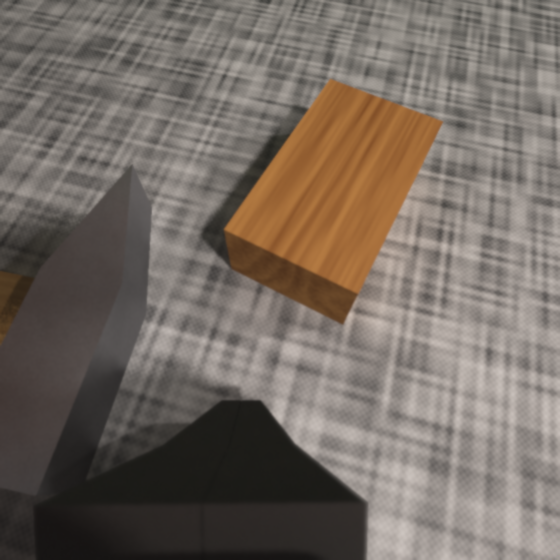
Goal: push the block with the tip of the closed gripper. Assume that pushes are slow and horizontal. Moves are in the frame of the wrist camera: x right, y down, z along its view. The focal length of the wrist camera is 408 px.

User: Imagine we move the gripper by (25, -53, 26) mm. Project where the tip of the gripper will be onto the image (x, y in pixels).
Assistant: (309, 261)

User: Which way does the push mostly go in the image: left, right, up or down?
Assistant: up

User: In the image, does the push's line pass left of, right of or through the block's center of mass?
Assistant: Through it

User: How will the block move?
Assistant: It slides along with almost no turn.
